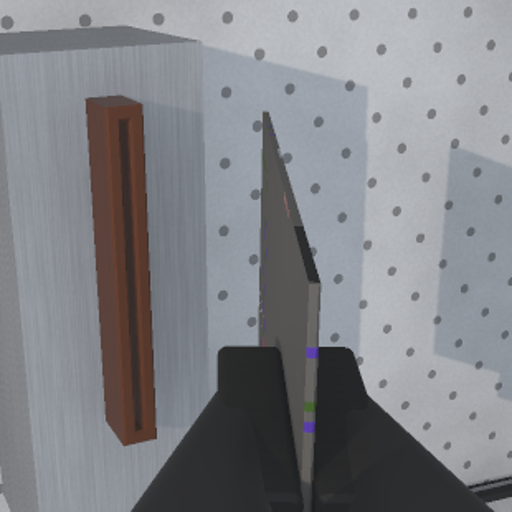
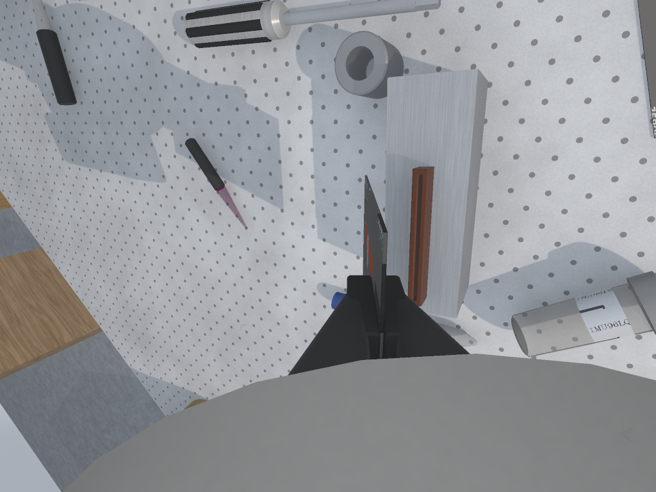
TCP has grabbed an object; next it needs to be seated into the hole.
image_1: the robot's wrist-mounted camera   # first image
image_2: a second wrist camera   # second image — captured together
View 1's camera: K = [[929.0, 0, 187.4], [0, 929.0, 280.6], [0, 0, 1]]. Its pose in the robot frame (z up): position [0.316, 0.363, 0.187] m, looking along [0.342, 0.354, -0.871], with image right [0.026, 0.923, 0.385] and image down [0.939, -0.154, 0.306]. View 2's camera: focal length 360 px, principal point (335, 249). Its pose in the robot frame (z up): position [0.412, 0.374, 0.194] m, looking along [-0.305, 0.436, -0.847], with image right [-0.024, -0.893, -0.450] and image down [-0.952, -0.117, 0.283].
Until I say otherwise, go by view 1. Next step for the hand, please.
Tilt the object's tail end 25 degrees to the right, pivoting on its tip. Move the object 22.6 mm to the left and 0.7 mm toward the bottom of the picture. Then guide it straight in.

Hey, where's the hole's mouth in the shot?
(133, 285)

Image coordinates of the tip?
(262, 269)

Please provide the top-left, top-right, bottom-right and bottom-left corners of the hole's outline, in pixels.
(121, 128), (129, 127), (144, 425), (136, 427)

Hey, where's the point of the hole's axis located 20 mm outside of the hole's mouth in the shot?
(179, 328)

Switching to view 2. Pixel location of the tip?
(364, 237)

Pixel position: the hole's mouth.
(416, 241)

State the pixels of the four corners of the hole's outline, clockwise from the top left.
(418, 177), (421, 177), (415, 298), (412, 298)

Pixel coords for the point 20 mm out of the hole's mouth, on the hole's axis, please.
(402, 255)

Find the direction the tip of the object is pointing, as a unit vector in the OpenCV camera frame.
[0.04, -0.32, 0.95]

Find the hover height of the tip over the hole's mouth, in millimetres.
2.3

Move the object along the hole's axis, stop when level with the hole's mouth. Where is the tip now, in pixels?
(366, 236)

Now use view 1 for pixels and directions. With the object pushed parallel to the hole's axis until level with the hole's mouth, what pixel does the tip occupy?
(256, 265)

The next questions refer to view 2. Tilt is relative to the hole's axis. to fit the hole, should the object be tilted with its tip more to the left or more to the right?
right

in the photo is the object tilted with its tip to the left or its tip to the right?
left
